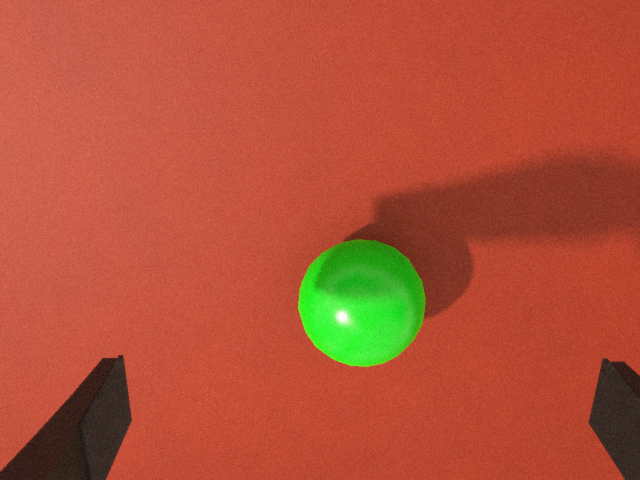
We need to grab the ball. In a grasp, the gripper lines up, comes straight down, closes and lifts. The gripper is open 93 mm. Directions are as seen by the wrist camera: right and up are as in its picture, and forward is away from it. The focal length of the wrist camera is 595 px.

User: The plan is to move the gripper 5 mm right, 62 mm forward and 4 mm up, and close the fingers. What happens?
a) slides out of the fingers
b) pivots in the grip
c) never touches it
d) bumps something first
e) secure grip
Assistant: e

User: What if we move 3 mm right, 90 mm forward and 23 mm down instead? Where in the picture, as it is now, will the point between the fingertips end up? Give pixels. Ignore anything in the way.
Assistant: (352, 390)

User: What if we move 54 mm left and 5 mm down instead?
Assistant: (93, 414)

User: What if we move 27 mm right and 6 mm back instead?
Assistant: (509, 397)

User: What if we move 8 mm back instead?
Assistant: (365, 400)

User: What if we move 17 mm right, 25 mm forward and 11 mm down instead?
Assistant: (425, 409)

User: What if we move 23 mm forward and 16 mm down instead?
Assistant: (355, 434)

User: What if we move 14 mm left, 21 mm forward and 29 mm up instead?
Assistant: (298, 243)

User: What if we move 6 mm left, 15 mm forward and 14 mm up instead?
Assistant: (331, 309)
